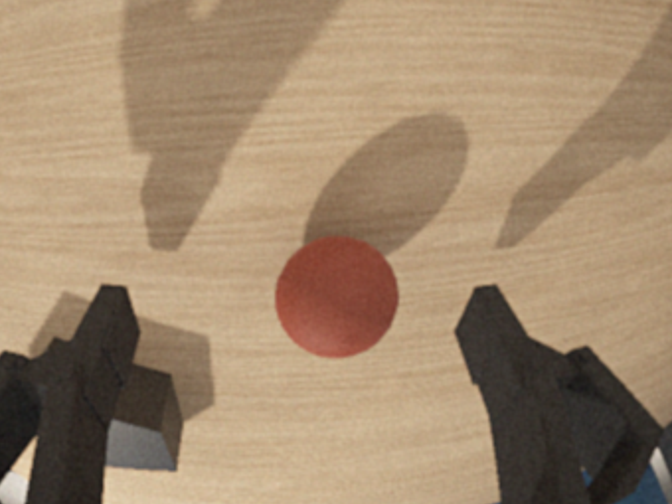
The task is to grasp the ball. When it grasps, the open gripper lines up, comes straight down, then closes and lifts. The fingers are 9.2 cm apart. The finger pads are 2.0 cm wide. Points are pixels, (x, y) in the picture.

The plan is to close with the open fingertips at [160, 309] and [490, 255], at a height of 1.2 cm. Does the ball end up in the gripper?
Yes
